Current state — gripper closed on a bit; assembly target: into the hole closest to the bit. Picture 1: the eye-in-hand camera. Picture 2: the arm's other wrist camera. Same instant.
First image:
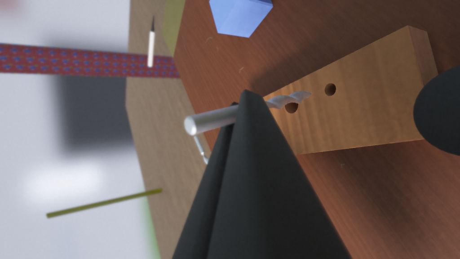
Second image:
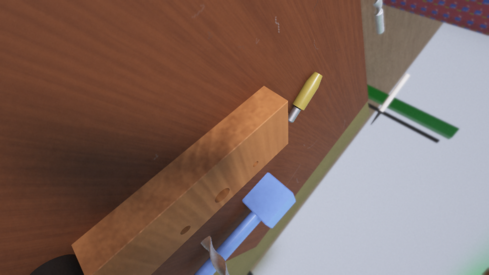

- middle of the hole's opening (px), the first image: (330, 89)
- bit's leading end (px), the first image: (306, 95)
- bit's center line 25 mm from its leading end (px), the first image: (270, 104)
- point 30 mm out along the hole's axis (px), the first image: (282, 89)
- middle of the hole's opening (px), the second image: (185, 230)
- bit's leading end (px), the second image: (205, 239)
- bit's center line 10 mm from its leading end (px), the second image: (215, 257)
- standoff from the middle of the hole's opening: 11.3 mm
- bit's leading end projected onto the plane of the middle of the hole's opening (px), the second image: (191, 222)
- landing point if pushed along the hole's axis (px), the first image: (322, 95)

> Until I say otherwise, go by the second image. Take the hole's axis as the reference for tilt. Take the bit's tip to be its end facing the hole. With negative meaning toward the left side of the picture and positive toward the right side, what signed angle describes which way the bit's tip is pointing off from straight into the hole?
+8°

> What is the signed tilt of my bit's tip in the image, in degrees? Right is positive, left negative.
8°

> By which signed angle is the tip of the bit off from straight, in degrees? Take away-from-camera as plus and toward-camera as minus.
+9°

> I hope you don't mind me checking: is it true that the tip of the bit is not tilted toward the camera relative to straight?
Yes

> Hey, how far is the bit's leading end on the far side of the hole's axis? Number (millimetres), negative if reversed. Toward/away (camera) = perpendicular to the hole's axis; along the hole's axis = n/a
-1.8

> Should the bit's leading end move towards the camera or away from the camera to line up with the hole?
away

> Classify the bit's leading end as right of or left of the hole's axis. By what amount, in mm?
right, 4.5 mm

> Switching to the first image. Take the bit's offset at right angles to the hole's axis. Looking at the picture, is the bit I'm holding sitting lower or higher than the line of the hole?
lower
